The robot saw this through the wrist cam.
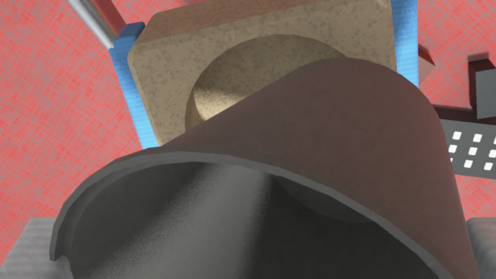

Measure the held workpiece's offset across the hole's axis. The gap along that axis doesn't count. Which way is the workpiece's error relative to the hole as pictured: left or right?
Right

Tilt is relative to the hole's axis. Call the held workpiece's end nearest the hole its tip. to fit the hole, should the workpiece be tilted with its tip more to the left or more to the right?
left

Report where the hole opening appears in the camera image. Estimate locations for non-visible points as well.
(279,127)

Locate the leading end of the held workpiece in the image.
(345,146)

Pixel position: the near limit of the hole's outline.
(255,37)

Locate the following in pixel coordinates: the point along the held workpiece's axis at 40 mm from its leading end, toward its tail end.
(299,247)

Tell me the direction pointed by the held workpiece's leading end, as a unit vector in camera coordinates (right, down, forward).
[0.38, -0.47, 0.80]

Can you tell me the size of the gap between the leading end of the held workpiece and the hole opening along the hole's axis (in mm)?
18.3 mm

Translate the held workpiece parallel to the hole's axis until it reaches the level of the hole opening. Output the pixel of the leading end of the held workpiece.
(334,115)

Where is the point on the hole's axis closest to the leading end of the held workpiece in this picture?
(283,159)
